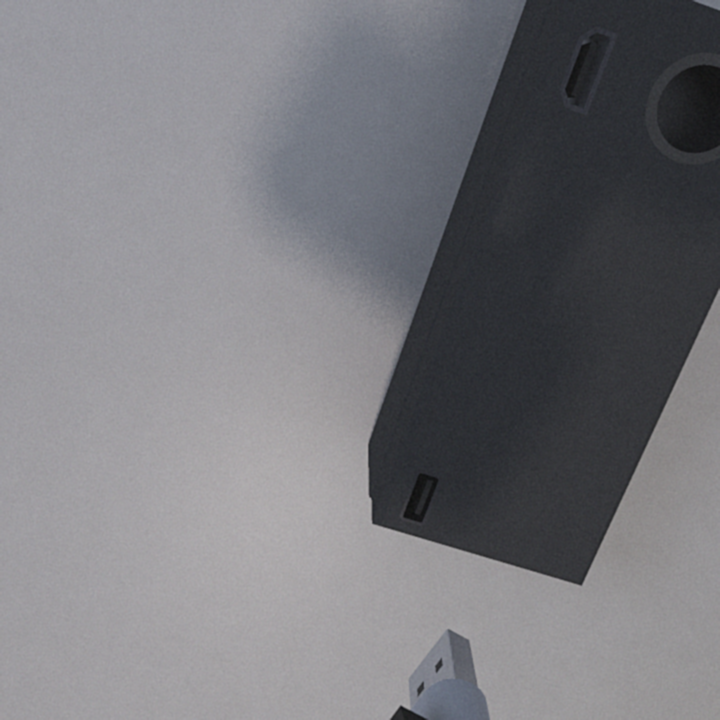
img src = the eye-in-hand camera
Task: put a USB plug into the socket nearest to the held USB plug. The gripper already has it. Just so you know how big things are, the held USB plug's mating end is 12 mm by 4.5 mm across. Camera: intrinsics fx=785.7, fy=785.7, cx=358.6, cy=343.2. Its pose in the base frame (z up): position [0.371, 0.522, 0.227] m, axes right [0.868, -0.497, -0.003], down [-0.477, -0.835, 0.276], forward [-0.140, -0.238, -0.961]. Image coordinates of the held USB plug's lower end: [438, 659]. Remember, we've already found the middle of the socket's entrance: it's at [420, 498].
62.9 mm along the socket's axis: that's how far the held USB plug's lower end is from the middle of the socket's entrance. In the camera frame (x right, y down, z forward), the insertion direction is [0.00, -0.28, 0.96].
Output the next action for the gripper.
Turn the USB plug 14° anticlockwise, as seen from its back end. Move the USB plug 1.2 mm to the right and 2.9 mm further from the camera. Then guide it straight in.

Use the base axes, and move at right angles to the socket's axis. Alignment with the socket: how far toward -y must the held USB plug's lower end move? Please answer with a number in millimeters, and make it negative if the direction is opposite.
3.2

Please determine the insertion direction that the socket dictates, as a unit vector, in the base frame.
[0.00, 0.00, -1.00]

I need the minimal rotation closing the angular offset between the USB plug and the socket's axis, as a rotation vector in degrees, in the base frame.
[-1, 1, 0]

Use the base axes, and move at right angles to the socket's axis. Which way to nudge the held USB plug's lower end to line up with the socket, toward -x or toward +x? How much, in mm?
+x, 0.1 mm

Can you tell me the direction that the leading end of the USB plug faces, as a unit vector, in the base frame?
[0.02, 0.01, -1.00]

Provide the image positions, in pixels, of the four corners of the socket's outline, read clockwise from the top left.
[419, 472], [439, 478], [422, 523], [402, 517]

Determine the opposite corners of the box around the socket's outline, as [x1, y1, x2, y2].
[402, 472, 439, 523]

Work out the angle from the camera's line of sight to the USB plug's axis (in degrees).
39°

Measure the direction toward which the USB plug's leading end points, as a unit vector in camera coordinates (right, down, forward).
[0.01, -0.30, 0.96]

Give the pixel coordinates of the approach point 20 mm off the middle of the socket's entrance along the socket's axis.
[427, 540]

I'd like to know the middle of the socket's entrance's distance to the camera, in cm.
19.6 cm

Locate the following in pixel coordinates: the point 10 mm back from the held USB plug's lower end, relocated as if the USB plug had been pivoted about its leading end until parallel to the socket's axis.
[444, 702]
